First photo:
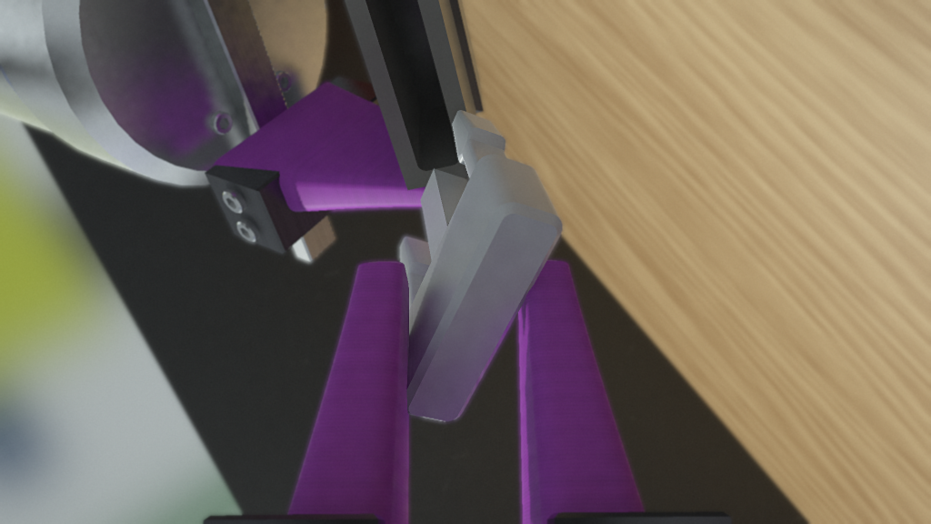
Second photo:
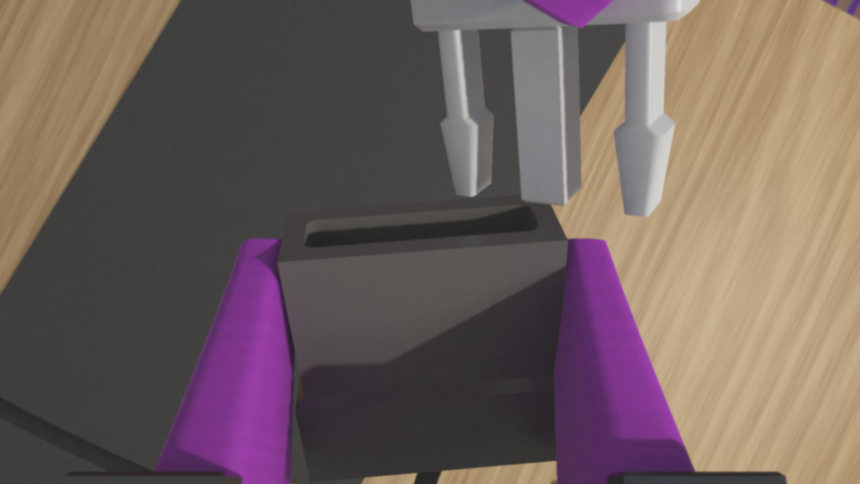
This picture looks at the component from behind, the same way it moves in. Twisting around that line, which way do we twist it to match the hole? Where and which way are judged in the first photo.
Counterclockwise.
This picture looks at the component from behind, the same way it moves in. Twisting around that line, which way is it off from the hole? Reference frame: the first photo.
Clockwise.
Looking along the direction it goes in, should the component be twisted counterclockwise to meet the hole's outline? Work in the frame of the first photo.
Yes.
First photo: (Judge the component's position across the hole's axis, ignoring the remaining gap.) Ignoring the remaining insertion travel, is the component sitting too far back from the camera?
Yes.
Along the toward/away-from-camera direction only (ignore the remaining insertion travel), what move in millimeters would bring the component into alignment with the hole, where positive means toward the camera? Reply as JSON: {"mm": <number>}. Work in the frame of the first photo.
{"mm": 18.4}
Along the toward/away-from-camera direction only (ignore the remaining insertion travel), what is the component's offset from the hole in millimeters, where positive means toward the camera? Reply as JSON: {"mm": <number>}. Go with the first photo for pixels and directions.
{"mm": -18.4}
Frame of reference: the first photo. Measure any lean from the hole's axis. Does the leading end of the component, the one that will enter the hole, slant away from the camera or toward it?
away
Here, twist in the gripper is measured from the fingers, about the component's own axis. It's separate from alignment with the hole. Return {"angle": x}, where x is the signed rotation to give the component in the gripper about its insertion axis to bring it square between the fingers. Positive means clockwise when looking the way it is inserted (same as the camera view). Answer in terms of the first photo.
{"angle": -23}
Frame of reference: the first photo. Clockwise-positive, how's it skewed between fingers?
+23°
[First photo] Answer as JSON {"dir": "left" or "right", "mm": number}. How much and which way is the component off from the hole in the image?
{"dir": "right", "mm": 4.9}
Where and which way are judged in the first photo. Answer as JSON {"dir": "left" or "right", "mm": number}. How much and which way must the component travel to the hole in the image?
{"dir": "left", "mm": 4.9}
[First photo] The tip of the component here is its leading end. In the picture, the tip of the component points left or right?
left
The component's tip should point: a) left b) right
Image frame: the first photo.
b
